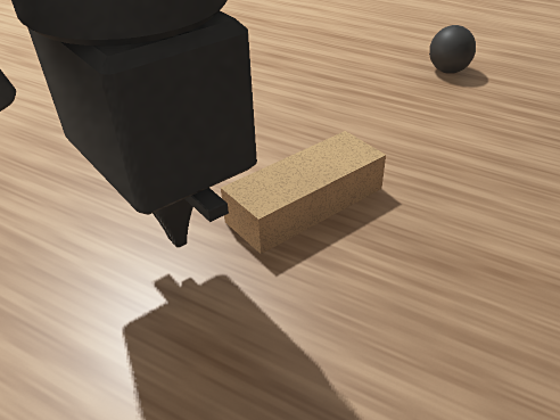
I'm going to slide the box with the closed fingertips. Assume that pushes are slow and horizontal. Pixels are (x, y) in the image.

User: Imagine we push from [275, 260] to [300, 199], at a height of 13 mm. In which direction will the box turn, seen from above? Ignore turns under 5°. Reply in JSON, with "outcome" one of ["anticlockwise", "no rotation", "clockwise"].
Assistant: {"outcome": "clockwise"}
